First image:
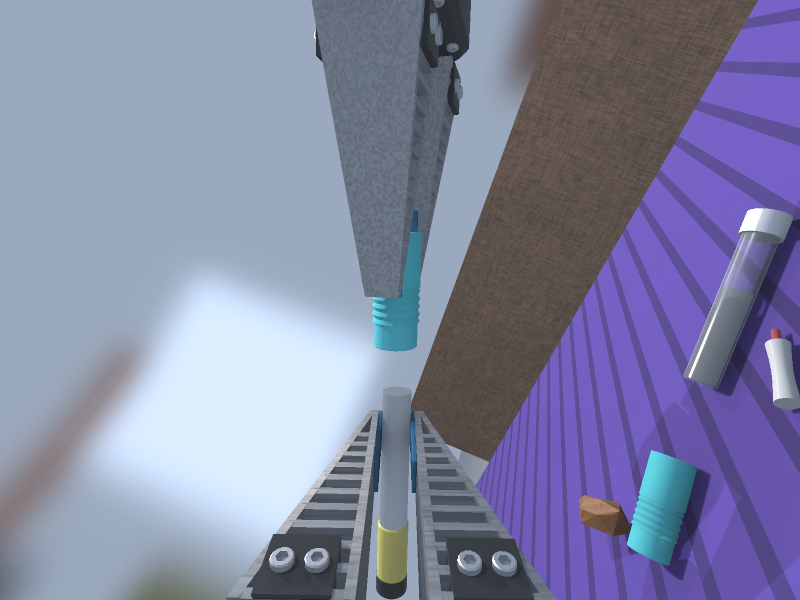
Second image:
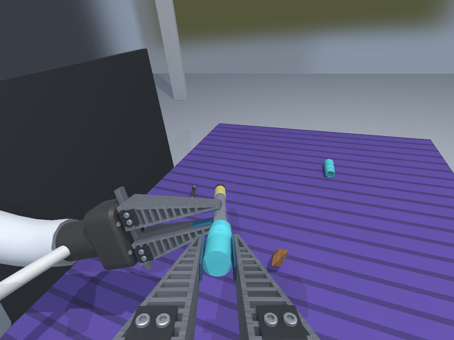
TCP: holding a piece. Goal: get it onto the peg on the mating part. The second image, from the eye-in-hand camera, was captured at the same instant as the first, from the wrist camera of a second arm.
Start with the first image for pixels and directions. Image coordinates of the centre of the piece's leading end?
x=395, y=345

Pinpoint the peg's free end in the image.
x=397, y=391

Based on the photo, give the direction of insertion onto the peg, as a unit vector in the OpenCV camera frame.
[-0.03, 0.99, 0.11]

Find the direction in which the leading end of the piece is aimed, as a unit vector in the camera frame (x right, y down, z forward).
[-0.02, 0.99, 0.16]

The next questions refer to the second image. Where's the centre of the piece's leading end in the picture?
x=220, y=229

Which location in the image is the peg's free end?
x=220, y=220

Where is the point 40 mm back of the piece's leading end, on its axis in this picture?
x=217, y=256

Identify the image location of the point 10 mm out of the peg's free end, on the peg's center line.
x=220, y=225

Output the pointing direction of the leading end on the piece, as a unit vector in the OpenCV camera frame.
[0.03, -0.25, 0.97]

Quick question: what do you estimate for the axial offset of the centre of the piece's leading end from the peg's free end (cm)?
2.0 cm

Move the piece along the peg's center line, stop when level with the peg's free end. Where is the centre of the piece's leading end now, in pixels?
x=220, y=218

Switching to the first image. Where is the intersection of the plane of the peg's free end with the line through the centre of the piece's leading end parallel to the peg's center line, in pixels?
x=394, y=390

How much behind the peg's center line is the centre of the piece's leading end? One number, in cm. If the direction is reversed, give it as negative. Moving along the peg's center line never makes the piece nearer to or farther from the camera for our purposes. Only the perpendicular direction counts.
0.1

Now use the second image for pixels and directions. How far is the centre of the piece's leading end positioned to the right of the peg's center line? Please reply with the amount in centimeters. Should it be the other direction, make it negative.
0.0
